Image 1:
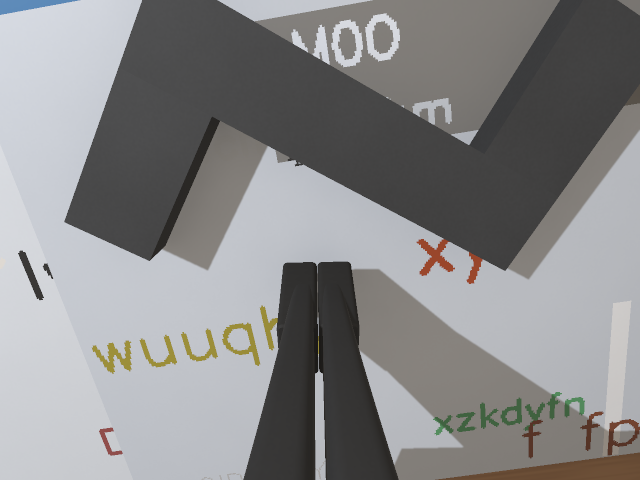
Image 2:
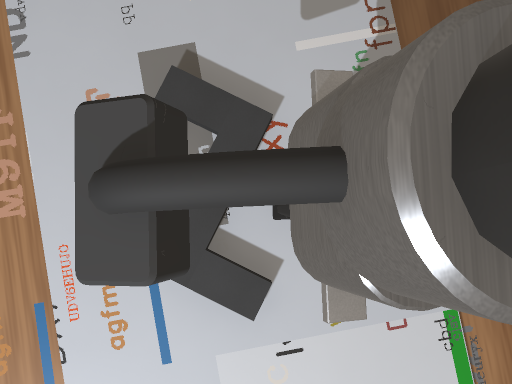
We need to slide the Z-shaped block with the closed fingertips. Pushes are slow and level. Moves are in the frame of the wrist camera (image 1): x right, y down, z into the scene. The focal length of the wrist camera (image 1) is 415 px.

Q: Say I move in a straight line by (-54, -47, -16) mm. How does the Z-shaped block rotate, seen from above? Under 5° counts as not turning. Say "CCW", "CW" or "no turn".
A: CW
